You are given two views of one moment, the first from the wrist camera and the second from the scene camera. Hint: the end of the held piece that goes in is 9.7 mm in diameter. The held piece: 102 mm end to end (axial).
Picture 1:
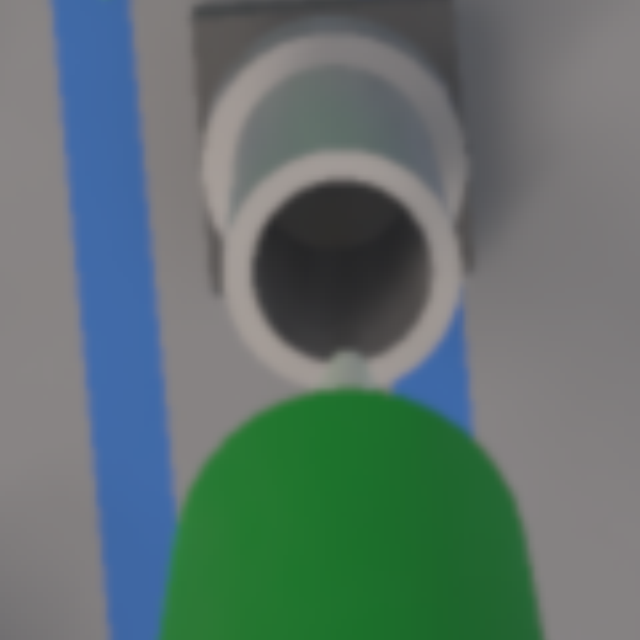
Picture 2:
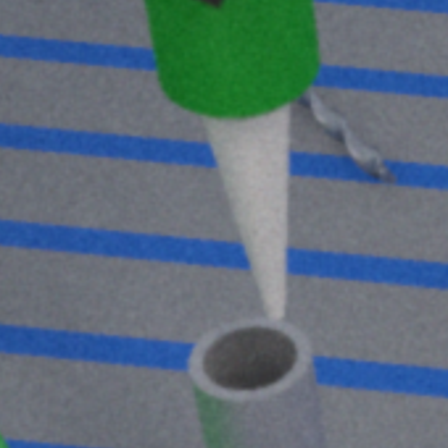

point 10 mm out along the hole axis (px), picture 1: (345, 311)
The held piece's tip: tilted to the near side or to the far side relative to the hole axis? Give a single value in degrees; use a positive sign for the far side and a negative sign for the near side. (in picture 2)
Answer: +1
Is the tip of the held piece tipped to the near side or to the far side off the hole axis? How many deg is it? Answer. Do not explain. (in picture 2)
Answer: far side, 1 degree
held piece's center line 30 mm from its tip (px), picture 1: (349, 550)
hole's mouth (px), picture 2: (249, 358)
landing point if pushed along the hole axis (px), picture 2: (284, 360)
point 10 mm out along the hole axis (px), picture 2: (236, 287)
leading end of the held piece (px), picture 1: (347, 368)
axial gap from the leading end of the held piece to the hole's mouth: 0.66 cm
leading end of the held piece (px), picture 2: (275, 313)
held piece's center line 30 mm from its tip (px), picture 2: (242, 86)
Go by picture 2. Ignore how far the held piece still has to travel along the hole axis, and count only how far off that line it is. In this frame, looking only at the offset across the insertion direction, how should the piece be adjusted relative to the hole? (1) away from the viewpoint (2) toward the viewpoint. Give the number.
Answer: 1
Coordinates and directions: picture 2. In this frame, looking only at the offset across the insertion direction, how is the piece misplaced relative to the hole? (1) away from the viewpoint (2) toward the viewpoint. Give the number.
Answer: 2
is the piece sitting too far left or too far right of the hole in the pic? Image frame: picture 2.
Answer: too far right
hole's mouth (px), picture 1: (342, 271)
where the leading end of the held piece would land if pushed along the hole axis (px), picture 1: (345, 340)
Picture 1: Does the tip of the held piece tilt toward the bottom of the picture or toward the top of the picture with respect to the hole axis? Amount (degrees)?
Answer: up, 2 degrees
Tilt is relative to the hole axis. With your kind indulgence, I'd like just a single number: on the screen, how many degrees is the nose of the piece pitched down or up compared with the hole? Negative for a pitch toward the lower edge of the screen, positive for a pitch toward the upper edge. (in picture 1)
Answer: +2°
